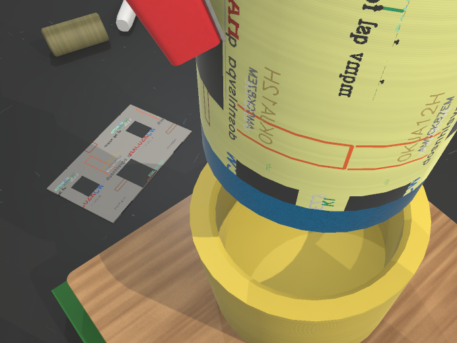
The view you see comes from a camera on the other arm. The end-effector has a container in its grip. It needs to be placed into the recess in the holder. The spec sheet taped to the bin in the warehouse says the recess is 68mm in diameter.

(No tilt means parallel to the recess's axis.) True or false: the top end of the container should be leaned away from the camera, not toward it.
False
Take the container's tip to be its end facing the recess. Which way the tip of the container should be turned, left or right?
It should be turned to the right.
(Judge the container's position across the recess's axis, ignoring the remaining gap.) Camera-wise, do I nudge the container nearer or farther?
nearer
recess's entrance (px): (310, 204)
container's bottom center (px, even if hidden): (315, 142)
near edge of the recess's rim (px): (299, 293)
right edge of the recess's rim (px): (405, 215)
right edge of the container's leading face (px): (416, 160)
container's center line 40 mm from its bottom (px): (348, 6)
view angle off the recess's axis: 33°
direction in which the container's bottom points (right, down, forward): [-0.11, 0.52, 0.85]
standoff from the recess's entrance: 31.3 mm
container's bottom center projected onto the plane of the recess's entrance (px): (308, 201)
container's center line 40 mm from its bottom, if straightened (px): (329, 10)
